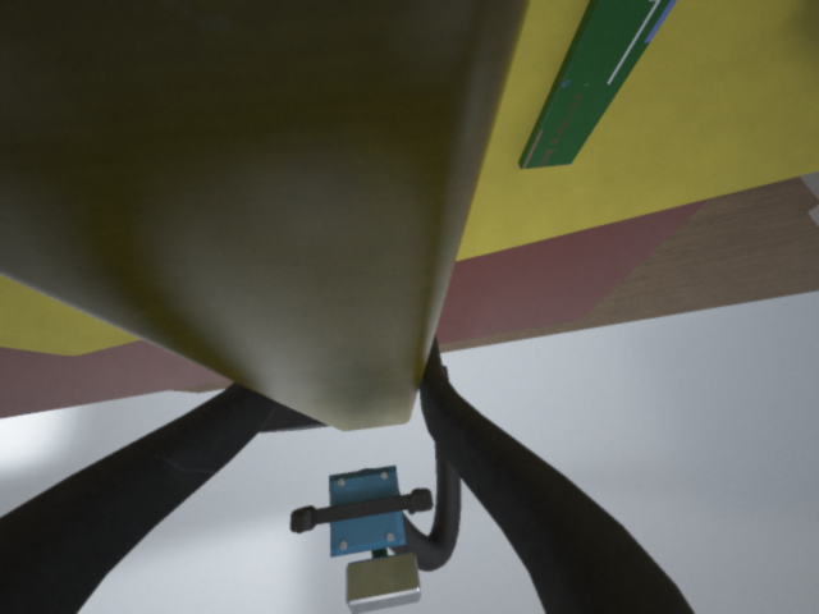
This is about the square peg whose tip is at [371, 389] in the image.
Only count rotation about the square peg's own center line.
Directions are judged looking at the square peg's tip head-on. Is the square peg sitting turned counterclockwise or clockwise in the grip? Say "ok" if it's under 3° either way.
clockwise
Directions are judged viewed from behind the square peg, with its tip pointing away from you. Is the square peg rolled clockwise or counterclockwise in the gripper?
counterclockwise
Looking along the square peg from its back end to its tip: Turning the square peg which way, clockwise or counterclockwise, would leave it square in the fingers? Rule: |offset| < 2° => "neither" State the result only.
clockwise
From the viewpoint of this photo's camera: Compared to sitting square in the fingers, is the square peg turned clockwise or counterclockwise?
counterclockwise
